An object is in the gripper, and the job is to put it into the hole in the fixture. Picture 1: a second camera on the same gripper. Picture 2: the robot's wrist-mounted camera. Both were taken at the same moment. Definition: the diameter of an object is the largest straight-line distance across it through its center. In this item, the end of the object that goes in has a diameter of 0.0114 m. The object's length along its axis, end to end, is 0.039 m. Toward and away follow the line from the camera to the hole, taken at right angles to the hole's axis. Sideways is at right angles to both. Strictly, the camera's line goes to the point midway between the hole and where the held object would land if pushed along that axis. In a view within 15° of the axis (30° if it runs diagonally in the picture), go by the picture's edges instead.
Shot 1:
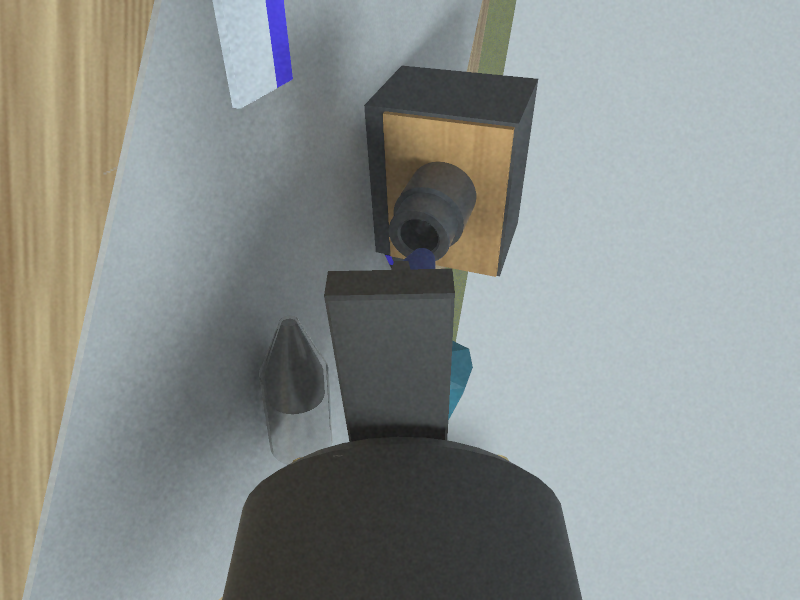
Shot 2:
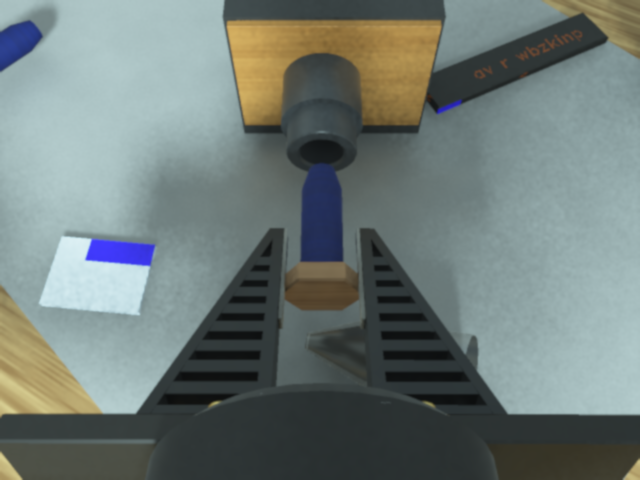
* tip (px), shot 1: (423, 257)
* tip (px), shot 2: (321, 171)
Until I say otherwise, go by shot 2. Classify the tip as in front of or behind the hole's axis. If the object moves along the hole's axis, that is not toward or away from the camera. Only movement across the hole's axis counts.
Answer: in front
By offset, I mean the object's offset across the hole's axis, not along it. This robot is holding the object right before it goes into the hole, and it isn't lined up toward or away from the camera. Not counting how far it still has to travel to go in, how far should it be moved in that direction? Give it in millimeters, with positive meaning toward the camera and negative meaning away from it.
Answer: -5.0 mm
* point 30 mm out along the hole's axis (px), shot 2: (321, 242)
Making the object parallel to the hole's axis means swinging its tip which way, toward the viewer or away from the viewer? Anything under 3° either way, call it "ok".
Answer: ok
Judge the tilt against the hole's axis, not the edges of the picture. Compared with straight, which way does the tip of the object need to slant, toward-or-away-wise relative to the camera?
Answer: Toward the camera
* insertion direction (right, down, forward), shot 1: [0.33, -0.65, 0.68]
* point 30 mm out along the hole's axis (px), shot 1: (386, 295)
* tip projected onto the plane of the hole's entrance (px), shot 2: (321, 144)
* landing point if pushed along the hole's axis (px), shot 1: (432, 240)
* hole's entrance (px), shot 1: (418, 237)
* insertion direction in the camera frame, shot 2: [0.00, -0.89, 0.46]
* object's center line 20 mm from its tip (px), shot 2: (321, 231)
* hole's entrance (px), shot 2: (321, 154)
